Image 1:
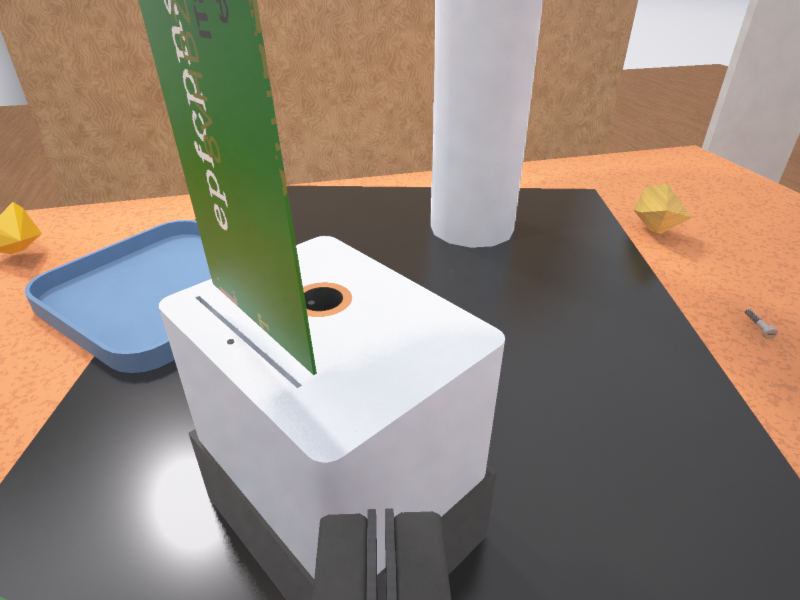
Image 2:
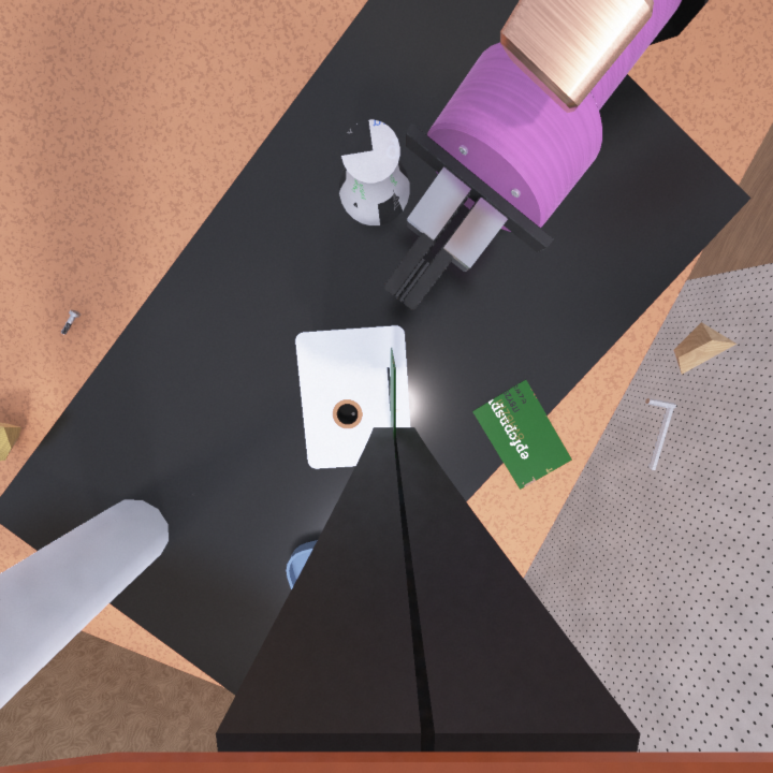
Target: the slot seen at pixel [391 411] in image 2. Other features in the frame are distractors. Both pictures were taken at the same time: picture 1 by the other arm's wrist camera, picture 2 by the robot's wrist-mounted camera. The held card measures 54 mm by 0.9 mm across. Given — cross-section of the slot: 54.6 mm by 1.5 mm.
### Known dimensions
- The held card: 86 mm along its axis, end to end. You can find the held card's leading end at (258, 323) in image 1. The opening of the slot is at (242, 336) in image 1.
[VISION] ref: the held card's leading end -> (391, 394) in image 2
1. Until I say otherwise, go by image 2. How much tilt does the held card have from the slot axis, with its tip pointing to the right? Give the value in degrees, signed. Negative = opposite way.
-1
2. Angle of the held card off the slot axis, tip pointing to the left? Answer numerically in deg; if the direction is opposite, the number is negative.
+1
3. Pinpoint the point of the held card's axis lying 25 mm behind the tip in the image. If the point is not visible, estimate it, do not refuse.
(391, 404)
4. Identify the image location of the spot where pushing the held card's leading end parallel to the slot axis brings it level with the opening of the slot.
(391, 391)
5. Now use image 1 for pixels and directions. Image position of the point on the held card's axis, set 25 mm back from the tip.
(238, 232)
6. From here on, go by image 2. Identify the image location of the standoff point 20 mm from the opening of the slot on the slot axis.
(391, 418)
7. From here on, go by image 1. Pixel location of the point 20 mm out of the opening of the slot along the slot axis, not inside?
(230, 275)
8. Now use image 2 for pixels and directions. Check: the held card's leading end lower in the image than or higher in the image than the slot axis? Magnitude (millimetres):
12.5 mm higher
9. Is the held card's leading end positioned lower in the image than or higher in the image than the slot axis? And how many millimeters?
12.5 mm higher
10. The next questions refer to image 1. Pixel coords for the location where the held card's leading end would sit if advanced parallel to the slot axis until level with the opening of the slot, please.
(264, 359)
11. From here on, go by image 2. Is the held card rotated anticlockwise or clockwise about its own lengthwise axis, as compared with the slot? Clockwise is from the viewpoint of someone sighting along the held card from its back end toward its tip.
clockwise
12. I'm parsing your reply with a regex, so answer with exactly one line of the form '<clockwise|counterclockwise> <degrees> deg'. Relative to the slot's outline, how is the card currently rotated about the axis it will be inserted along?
clockwise 4 deg
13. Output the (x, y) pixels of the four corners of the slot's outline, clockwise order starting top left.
(386, 368), (389, 368), (395, 452), (392, 452)
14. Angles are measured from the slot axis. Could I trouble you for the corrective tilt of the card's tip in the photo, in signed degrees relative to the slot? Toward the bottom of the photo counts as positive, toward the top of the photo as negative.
+4°
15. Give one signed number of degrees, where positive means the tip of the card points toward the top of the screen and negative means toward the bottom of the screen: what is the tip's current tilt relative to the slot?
4
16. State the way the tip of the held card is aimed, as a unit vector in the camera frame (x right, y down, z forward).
[0.00, -0.19, 0.98]
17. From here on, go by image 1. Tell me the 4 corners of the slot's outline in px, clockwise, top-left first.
(196, 298), (200, 296), (300, 383), (295, 386)
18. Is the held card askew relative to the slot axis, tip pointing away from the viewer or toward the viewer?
toward
